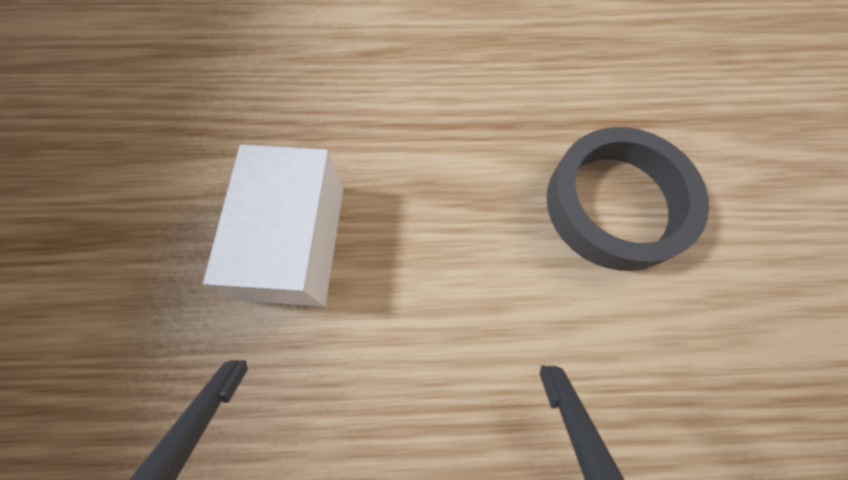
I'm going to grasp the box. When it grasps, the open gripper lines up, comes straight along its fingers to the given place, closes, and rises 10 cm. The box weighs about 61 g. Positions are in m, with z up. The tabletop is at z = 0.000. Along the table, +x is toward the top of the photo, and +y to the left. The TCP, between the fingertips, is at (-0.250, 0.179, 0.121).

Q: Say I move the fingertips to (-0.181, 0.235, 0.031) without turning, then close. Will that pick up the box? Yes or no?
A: No

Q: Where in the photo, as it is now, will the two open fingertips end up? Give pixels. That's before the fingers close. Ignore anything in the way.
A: (237, 251) and (394, 254)
